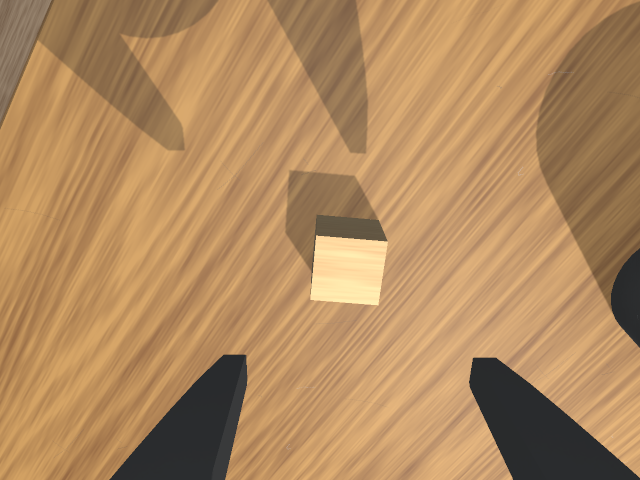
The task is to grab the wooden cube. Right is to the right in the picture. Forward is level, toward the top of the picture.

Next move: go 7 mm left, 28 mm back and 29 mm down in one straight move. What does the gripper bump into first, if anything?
Nothing
